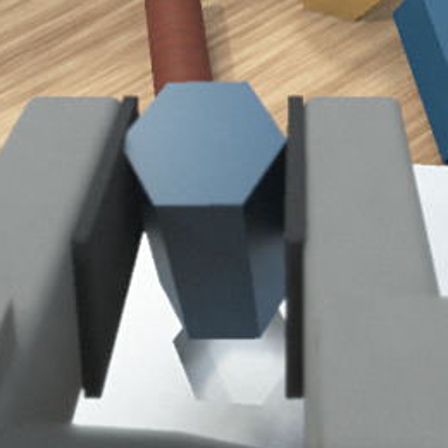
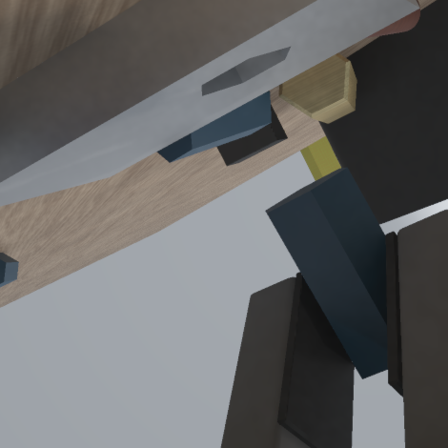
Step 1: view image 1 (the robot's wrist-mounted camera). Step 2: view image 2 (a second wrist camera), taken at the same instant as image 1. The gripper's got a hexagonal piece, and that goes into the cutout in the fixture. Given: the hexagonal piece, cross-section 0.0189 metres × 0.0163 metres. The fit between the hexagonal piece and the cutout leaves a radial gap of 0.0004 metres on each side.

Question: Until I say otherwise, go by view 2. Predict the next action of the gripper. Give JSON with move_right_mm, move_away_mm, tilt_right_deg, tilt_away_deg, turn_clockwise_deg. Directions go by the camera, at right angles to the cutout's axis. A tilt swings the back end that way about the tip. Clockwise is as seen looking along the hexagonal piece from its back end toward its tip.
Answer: {"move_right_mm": -0.1, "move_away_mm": -0.2, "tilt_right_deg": -3, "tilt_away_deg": -2, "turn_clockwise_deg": 4}
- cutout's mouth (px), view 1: (235, 345)
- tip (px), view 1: (227, 281)
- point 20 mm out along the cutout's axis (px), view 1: (228, 294)
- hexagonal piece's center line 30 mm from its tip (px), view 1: (206, 161)
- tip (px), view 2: (305, 189)
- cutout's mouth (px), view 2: (245, 71)
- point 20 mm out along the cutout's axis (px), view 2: (294, 170)
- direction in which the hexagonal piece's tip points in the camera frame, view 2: [-0.48, -0.87, -0.08]
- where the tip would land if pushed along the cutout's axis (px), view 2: (246, 71)
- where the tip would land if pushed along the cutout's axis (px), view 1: (235, 343)
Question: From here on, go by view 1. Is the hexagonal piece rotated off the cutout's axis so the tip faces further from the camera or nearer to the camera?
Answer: nearer
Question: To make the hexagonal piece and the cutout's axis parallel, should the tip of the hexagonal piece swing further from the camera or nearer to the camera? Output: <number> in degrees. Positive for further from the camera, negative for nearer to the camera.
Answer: 3.6
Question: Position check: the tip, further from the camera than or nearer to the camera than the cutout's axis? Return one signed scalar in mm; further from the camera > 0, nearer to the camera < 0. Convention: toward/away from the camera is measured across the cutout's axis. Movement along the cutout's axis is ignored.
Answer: 0.2
